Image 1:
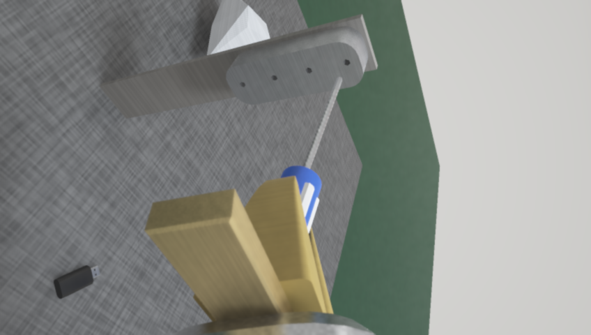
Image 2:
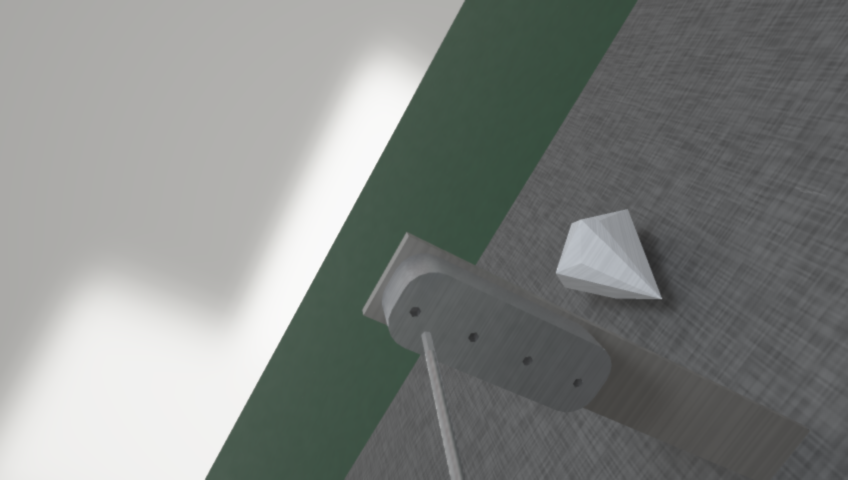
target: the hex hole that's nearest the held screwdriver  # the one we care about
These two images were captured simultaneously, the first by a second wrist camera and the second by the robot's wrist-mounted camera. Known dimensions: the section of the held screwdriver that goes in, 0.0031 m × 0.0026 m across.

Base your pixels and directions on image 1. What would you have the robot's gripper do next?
Swing the held screwdriver's rear end 5° further from the camera, pivoting on its leading end. Twist it 11° anticlockwise, as seen from its rear end. Shift the held screwdriver 0.5 mm to the right and 0.5 mm nearer to the camera. Then guide it straight in.
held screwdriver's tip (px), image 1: [339, 79]
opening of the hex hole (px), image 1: [346, 62]
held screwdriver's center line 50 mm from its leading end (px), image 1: [317, 139]
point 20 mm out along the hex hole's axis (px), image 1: [338, 84]
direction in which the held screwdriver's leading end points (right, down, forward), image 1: [0.27, -0.66, 0.70]
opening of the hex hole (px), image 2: [415, 311]
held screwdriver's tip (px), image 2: [426, 335]
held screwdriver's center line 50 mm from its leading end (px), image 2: [454, 459]
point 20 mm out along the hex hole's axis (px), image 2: [427, 343]
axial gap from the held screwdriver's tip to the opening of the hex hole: 14.9 mm
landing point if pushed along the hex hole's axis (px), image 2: [417, 312]
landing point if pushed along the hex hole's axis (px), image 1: [345, 62]
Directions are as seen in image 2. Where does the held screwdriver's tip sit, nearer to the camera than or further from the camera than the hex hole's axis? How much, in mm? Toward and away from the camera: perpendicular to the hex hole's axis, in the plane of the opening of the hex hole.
further, 0.5 mm
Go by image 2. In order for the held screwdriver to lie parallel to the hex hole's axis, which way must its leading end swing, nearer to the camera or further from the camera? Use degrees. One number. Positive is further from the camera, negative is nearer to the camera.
+1
